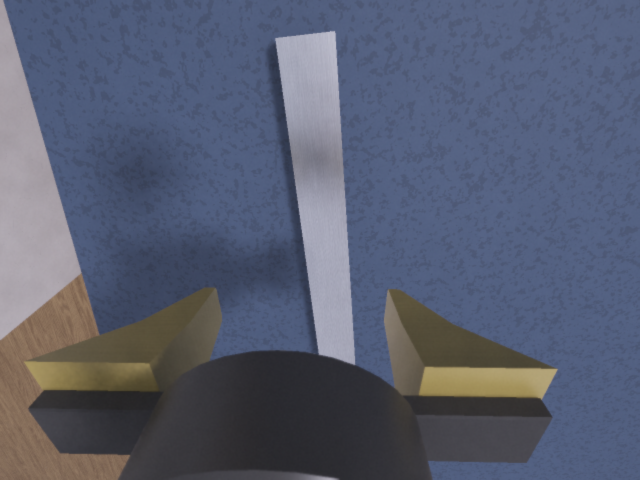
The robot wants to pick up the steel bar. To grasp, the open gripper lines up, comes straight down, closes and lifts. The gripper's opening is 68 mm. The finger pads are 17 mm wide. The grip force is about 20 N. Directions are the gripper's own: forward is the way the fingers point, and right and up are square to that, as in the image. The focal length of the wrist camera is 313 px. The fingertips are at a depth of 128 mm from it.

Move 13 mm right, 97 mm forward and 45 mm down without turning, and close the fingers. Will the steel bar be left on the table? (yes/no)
no
